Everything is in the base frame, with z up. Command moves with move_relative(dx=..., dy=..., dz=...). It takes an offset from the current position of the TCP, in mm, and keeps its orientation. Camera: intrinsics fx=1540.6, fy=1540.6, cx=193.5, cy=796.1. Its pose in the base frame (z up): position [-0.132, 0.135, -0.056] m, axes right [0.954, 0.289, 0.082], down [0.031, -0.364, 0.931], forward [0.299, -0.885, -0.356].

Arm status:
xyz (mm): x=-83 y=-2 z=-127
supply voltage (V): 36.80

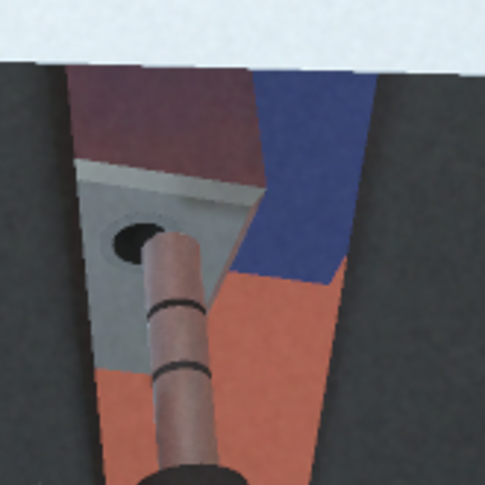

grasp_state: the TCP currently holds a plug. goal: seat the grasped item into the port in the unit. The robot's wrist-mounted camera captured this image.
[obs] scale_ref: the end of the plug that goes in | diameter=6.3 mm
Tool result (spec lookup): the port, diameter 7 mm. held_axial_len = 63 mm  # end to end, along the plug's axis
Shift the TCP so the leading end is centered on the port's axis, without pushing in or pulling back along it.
move_relative(dx=0, dy=-9, dz=0)
